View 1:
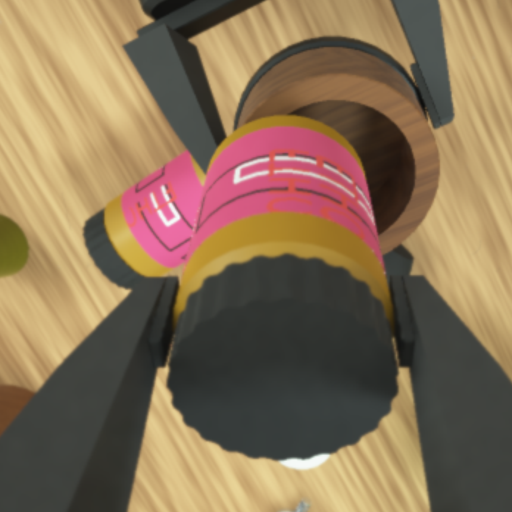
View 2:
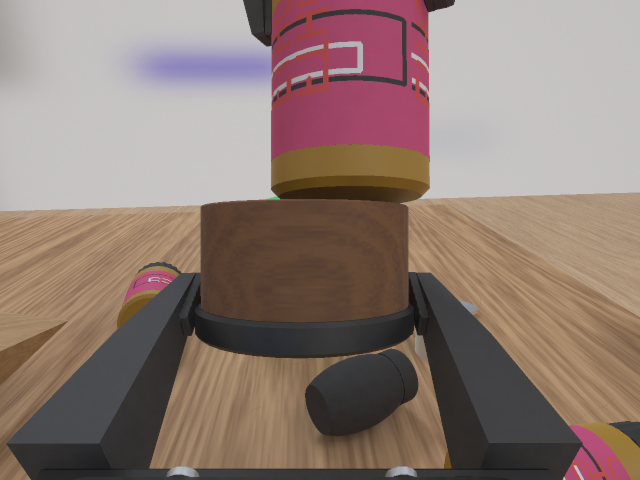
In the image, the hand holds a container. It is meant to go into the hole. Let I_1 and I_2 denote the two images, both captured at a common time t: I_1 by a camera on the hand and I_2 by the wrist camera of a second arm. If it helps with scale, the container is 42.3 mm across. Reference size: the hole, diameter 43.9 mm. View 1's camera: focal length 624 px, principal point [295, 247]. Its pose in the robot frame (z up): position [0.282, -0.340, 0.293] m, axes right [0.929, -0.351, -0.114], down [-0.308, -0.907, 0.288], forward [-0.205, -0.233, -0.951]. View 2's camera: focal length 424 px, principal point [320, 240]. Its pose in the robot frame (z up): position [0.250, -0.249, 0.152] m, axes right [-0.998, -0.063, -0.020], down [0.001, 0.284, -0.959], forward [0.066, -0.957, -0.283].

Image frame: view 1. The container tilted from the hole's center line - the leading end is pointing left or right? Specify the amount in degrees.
left, 1°
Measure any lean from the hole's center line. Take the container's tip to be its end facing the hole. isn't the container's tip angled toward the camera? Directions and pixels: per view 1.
yes
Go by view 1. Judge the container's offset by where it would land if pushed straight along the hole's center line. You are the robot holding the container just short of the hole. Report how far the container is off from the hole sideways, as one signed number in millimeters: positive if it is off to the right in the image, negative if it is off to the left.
-12.9 mm
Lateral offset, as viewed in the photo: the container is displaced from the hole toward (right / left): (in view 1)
Left
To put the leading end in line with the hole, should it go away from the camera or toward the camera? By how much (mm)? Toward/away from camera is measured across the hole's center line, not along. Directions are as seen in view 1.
toward, 0.9 mm
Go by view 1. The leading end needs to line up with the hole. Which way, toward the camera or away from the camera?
toward
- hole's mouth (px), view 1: [333, 179]
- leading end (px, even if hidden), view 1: [285, 186]
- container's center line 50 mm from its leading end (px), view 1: [284, 307]
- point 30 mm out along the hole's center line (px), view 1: [338, 235]
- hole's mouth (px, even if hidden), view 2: [305, 207]
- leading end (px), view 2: [349, 197]
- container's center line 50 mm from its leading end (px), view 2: [349, 17]
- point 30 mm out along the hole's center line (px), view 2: [304, 100]
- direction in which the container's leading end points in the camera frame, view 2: [0.00, 1.00, -0.04]
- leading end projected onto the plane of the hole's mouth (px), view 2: [349, 206]
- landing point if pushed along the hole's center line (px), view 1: [286, 182]
